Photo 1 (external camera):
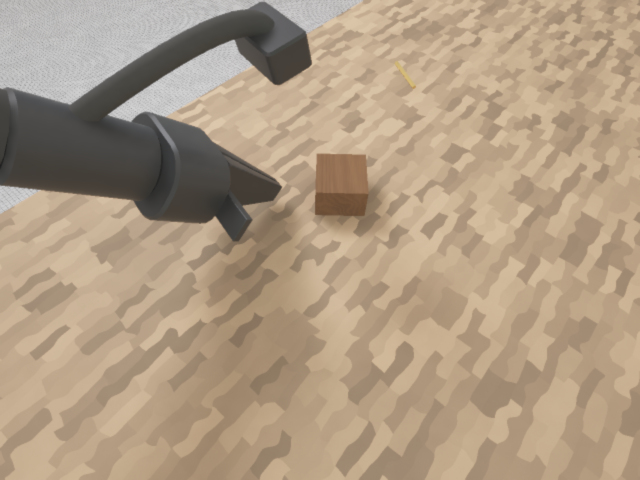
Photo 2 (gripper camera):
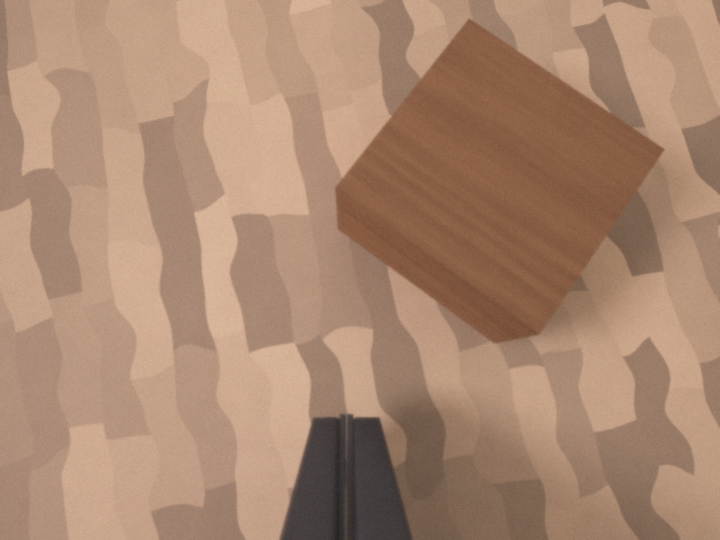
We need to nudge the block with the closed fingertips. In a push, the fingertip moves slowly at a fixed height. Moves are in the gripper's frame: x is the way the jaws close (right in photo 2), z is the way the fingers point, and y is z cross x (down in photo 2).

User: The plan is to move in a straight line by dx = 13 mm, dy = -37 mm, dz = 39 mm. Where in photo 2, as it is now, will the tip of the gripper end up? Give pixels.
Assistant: (404, 191)

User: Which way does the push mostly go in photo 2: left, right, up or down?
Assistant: up

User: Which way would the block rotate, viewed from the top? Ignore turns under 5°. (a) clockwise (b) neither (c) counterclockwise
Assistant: a

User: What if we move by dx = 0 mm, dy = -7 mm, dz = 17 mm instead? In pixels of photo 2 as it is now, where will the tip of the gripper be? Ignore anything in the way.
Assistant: (346, 354)
